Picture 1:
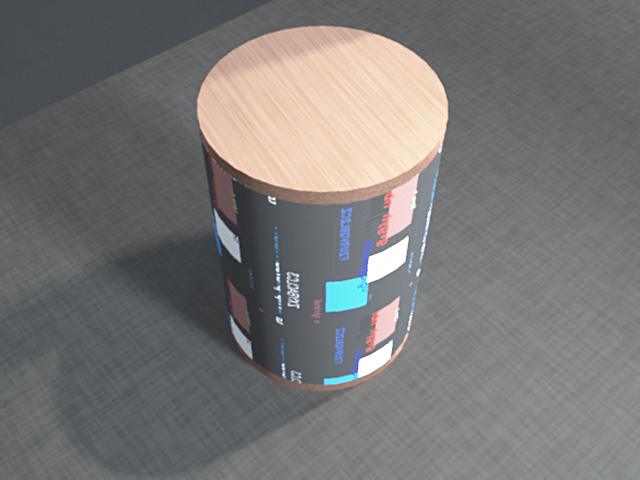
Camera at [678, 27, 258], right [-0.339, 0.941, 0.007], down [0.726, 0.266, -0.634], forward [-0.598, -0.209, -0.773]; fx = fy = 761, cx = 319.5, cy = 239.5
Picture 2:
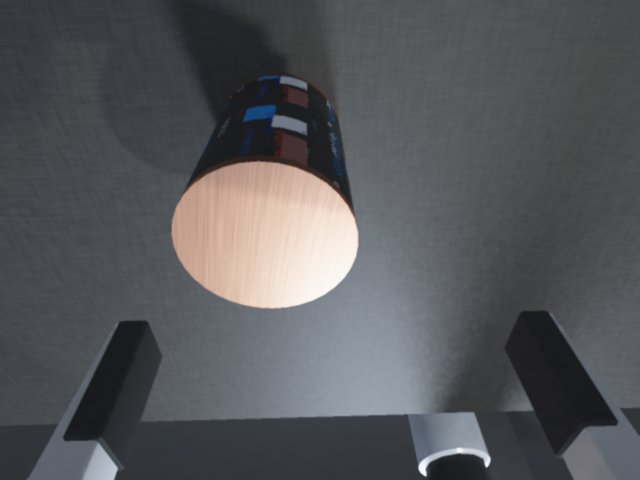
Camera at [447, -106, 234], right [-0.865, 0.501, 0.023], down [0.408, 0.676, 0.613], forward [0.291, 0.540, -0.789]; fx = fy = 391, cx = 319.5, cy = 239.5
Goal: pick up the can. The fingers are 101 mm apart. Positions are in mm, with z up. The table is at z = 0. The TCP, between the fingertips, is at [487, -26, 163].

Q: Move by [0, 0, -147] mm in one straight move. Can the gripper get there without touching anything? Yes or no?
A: No

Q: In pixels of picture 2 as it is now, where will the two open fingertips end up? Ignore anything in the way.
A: [234, 132] and [407, 129]

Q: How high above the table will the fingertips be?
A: 16 mm

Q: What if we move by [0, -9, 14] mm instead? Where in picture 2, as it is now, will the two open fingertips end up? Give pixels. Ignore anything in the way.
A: [110, 365] and [525, 355]

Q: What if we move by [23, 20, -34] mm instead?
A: [174, 316] and [429, 310]
